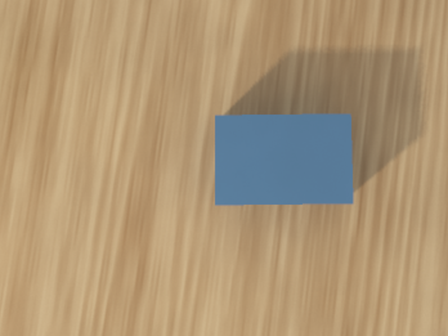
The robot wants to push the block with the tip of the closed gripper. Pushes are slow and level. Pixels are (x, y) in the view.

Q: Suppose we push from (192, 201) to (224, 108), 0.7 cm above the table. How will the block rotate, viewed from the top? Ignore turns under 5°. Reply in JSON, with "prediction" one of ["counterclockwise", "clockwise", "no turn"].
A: {"prediction": "clockwise"}
